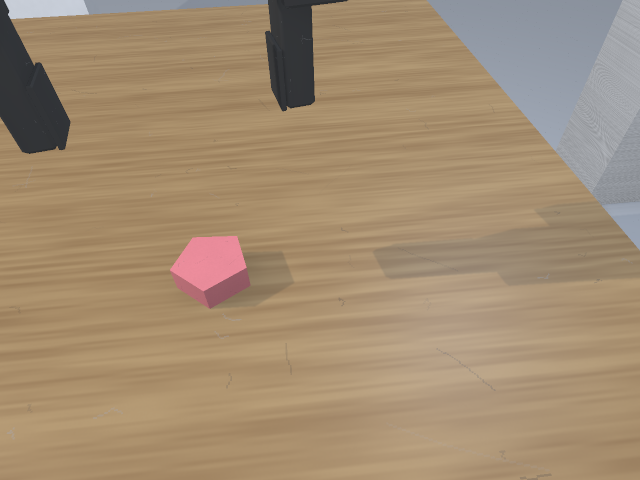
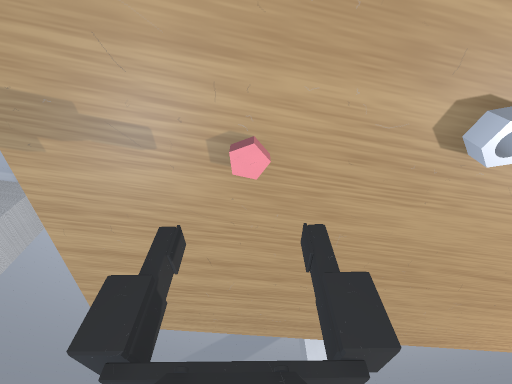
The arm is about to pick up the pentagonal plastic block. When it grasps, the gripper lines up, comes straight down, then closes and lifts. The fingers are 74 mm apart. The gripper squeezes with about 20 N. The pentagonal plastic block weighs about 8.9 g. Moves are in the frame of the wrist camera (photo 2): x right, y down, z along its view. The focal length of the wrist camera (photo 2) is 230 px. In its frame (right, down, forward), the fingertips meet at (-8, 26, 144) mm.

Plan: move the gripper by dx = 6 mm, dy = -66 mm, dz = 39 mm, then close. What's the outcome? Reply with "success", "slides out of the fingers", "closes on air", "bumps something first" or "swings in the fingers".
success

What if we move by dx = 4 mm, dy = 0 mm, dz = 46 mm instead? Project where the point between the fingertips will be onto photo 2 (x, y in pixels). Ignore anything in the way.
(251, 223)

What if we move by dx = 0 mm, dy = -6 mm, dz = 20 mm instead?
(244, 220)
